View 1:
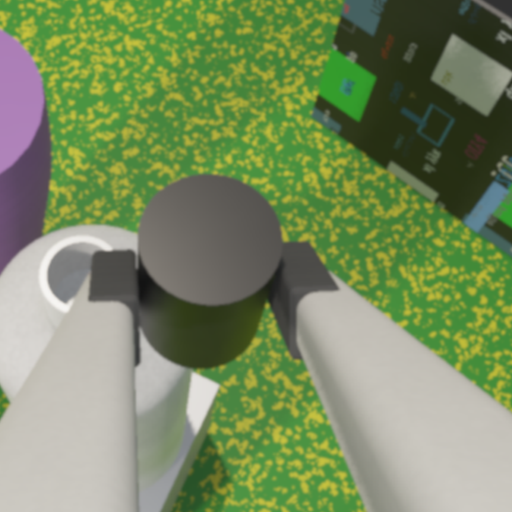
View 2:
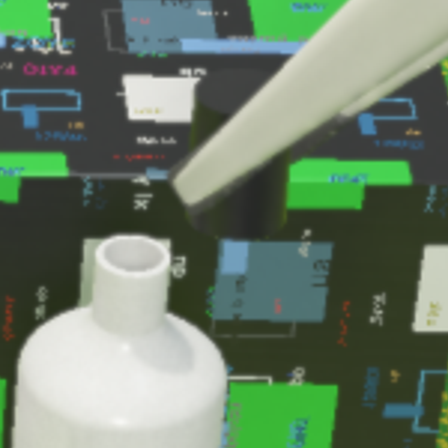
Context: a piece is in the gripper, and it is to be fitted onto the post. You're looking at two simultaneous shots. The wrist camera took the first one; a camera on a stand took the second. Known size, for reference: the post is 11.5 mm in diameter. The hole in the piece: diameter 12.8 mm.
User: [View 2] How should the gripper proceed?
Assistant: Tilt the piece's tail end 3° towards the camera, pivoting on its lower end. Shift the piece 15 mm left and 7 mm towards the camera. Then push it straight on.
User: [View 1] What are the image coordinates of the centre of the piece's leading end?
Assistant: [198, 311]
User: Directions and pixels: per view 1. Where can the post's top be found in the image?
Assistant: [81, 274]
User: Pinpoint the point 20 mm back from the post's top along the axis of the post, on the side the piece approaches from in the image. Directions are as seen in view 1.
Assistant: [69, 214]
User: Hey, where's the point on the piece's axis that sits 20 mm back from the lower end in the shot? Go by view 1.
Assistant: [209, 244]
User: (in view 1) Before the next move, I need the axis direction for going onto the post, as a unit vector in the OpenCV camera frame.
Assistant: [0.02, 0.38, 0.92]
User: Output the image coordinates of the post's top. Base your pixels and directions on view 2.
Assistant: [133, 254]
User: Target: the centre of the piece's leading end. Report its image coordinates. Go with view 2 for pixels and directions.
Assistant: [235, 217]
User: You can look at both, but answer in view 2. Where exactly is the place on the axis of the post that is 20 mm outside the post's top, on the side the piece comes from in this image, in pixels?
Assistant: [143, 143]
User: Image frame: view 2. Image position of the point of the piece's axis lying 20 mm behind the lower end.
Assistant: [243, 102]
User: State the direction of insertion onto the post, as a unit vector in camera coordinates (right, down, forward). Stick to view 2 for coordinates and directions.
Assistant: [-0.04, 0.83, 0.56]
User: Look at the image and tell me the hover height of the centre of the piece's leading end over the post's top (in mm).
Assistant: 4 mm
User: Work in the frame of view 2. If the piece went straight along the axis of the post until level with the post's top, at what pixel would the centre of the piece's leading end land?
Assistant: [233, 239]
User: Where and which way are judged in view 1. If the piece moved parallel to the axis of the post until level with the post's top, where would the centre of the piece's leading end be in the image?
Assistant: [197, 321]
